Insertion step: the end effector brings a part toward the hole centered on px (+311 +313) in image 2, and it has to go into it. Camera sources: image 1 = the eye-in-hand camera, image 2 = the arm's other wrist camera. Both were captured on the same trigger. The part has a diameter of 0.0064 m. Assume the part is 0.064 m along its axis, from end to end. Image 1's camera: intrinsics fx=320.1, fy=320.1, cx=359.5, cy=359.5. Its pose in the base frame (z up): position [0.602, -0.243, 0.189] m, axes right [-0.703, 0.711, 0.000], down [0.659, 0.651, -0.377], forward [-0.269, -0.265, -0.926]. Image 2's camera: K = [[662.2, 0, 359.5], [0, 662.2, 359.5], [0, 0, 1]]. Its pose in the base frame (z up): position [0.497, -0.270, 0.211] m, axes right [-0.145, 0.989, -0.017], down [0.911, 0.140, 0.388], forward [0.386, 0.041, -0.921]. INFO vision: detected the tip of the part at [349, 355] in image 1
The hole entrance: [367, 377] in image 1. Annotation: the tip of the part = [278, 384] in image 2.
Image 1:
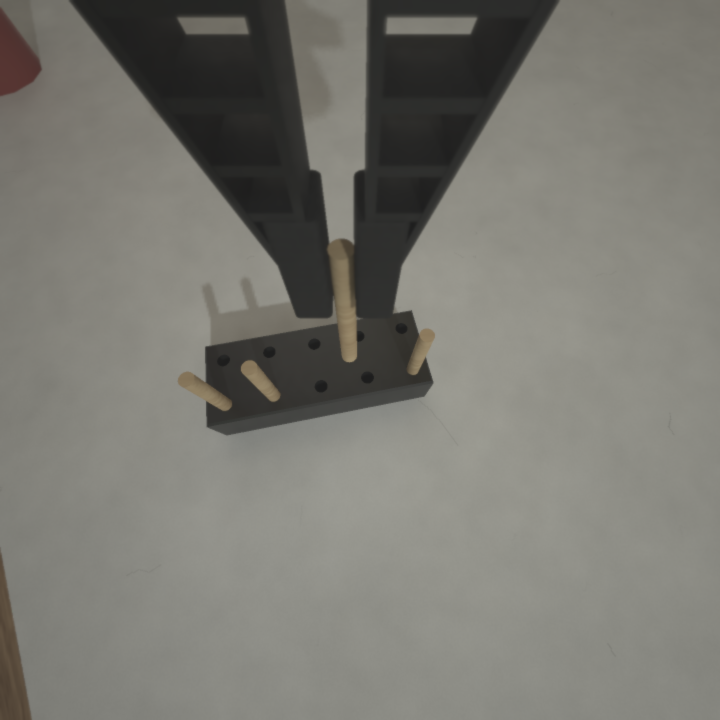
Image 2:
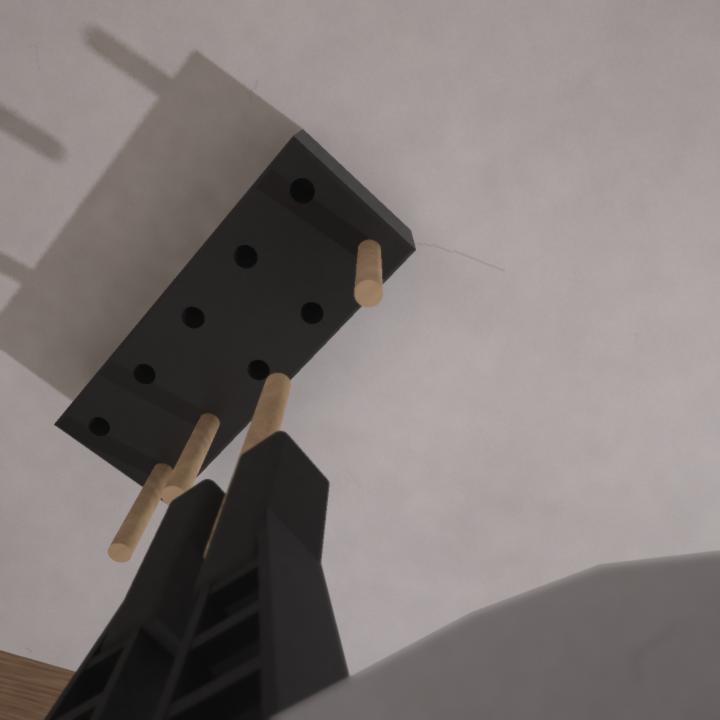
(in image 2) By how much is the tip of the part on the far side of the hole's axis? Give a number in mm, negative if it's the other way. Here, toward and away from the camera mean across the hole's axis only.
8.0
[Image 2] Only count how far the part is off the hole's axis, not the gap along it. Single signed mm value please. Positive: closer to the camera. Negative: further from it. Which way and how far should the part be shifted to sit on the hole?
8.0
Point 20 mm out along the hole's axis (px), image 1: [368, 363]
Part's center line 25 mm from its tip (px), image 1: [347, 327]
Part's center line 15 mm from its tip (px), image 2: [269, 413]
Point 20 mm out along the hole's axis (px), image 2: [305, 337]
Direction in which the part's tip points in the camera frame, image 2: [0.02, -0.39, 0.92]
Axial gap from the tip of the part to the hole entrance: 34.8 mm
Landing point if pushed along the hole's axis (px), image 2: [293, 334]
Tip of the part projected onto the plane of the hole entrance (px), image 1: [351, 381]
